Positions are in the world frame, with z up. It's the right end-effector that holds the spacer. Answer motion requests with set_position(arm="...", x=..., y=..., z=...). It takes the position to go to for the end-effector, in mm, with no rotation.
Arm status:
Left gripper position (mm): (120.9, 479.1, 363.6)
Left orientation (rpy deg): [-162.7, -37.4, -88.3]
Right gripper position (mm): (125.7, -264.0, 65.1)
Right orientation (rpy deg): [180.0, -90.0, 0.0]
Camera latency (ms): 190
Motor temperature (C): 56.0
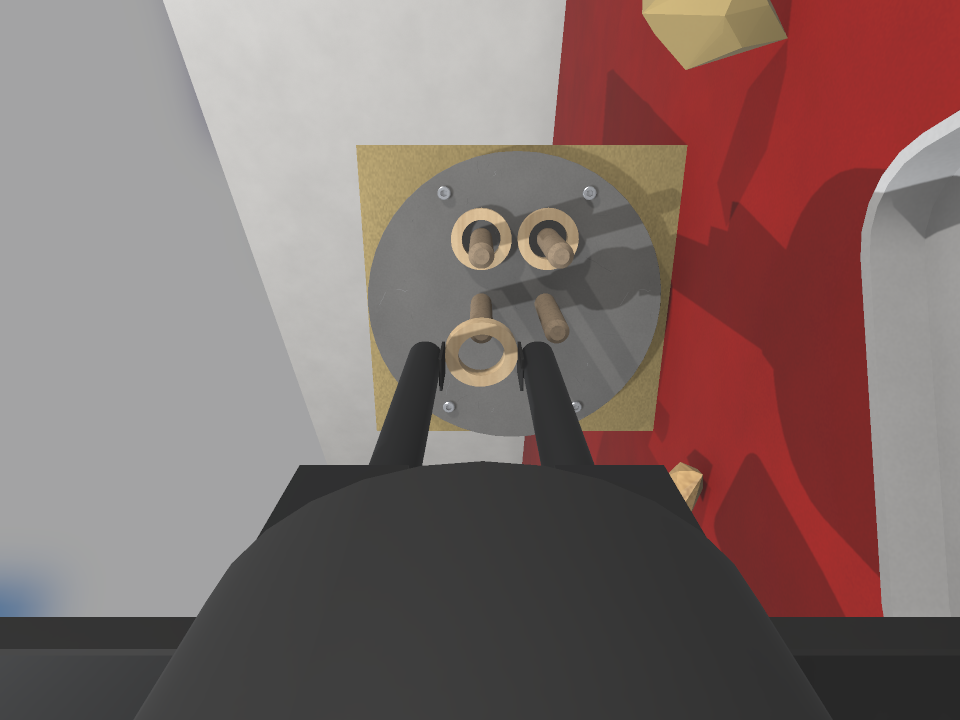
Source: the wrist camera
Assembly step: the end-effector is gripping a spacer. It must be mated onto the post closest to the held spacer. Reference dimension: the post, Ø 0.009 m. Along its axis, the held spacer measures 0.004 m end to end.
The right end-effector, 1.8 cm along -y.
set_position(arm="right", x=125.7, y=-282.0, z=65.1)
